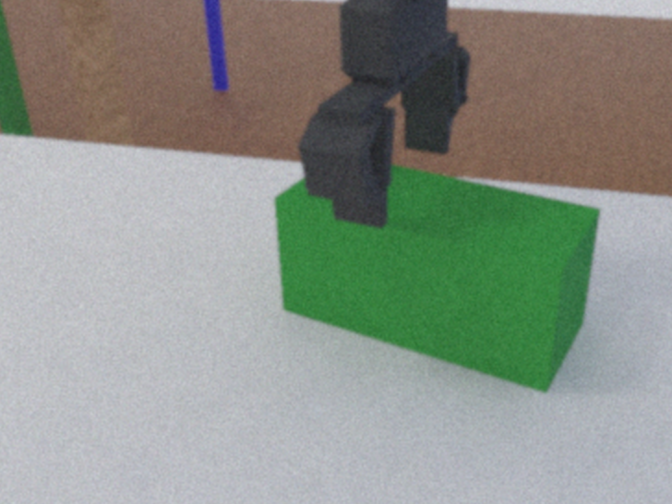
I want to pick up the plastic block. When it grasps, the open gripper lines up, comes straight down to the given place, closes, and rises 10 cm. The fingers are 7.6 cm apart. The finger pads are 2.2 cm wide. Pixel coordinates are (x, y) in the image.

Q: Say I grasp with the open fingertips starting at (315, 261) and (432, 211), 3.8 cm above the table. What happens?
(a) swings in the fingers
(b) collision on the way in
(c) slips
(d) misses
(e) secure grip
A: a
